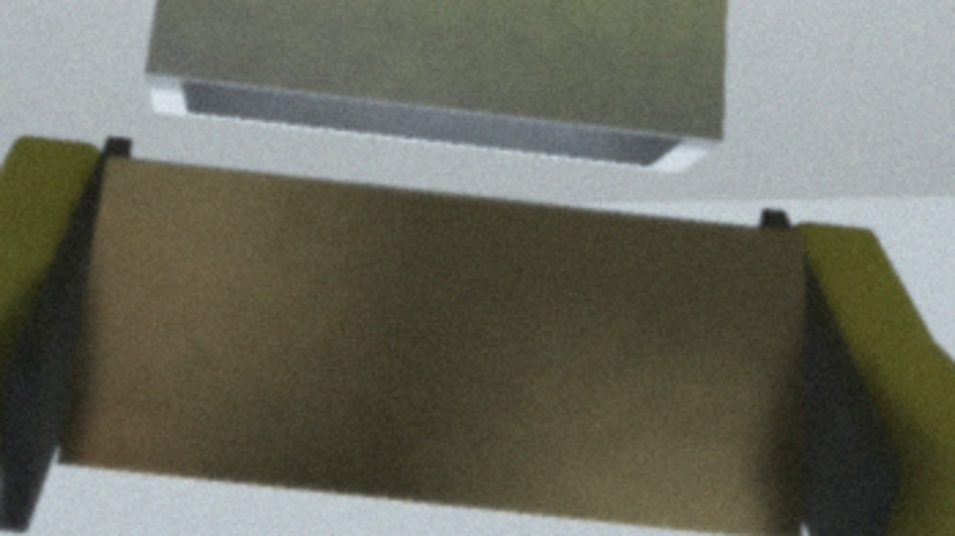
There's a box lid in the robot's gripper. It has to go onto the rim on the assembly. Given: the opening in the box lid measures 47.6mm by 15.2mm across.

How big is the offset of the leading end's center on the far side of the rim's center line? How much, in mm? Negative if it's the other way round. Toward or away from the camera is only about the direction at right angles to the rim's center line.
-6
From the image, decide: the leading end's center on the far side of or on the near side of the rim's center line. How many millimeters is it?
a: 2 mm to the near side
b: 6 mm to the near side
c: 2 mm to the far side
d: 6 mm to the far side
b
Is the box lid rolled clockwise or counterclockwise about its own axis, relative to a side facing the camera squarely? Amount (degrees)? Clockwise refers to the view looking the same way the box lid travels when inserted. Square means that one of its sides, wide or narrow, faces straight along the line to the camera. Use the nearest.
clockwise, 4°
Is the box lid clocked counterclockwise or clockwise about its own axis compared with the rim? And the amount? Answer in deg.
counterclockwise, 2°
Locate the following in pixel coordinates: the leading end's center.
(446, 214)
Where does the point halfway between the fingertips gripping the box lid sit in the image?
(439, 236)
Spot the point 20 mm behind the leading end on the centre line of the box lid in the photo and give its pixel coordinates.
(423, 483)
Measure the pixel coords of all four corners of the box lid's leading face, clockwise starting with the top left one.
(108, 154), (804, 230), (738, 265), (133, 199)
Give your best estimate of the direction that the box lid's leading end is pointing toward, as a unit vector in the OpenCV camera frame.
[0.10, -0.92, 0.38]
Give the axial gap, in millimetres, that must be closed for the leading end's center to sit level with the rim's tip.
8 mm
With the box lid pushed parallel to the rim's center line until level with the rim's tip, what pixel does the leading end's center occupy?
(455, 113)
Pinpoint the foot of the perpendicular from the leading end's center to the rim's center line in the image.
(418, 222)
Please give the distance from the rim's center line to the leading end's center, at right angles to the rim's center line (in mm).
6 mm
